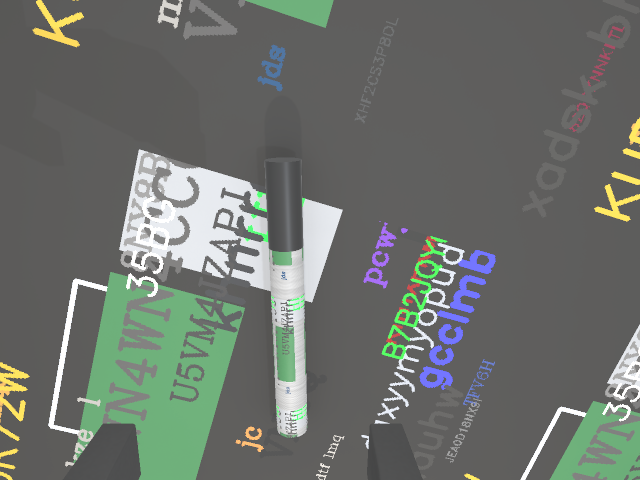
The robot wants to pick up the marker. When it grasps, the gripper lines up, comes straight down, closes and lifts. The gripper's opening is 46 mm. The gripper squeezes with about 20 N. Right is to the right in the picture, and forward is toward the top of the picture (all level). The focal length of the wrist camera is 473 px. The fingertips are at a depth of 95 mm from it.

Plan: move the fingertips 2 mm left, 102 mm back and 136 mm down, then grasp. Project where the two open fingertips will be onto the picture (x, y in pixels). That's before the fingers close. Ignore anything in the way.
(243, 424) and (328, 424)

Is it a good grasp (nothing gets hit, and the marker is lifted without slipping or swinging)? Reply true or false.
true
